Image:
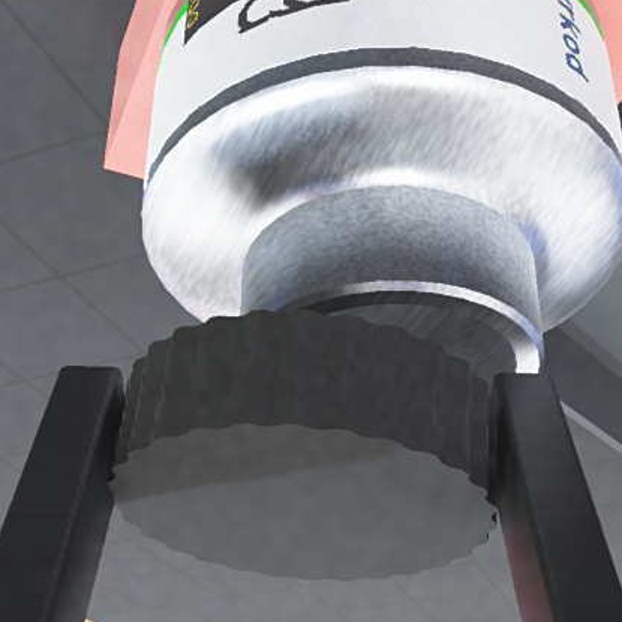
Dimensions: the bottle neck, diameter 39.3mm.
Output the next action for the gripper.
Tilt the held cap's tail end 4 degrees to the right, pivoting on its leading end. Shift the held cap 9.9 mm to the right and 1.7 mm away from the viewer. Then push it straight on.
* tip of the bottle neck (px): [391, 373]
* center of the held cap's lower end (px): [313, 412]
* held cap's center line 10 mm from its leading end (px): [305, 486]
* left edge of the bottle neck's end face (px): [244, 375]
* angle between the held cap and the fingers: 27 degrees
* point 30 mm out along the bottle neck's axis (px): [397, 600]
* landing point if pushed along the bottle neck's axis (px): [313, 367]
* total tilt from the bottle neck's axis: 4 degrees
